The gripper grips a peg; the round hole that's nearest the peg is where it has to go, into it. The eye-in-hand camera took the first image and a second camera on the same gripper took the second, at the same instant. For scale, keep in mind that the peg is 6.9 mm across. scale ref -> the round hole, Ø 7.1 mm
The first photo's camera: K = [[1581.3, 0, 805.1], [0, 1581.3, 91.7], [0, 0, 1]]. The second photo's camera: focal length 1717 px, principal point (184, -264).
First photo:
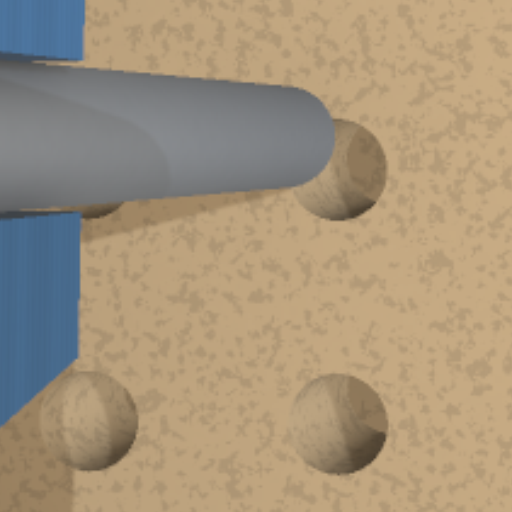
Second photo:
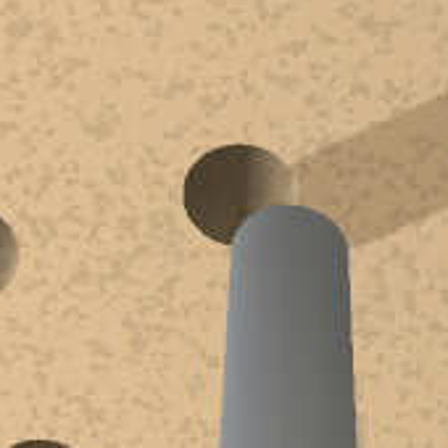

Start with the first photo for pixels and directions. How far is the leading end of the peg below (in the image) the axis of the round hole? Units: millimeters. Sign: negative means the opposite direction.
-2.8

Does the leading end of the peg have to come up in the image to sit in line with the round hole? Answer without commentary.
No

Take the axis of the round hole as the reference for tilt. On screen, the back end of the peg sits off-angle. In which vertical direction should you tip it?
Down

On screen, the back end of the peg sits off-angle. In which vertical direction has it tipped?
Up

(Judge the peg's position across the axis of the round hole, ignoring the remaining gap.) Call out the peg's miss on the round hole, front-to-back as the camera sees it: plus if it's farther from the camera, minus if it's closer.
+2.0 mm

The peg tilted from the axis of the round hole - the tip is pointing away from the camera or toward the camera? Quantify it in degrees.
Away, 1°
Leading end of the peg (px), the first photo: (284, 137)
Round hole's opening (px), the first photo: (337, 169)
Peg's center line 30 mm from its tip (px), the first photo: (60, 136)
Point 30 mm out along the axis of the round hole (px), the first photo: (134, 208)
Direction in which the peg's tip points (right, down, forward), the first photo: [0.04, 0.03, 1.00]
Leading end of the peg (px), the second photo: (289, 254)
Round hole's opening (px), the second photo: (241, 196)
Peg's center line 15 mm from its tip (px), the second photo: (288, 438)
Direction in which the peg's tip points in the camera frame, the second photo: [0.06, -0.34, 0.94]
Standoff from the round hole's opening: 3.3 mm
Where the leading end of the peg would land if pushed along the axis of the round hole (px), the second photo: (289, 222)
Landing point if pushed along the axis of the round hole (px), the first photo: (302, 134)
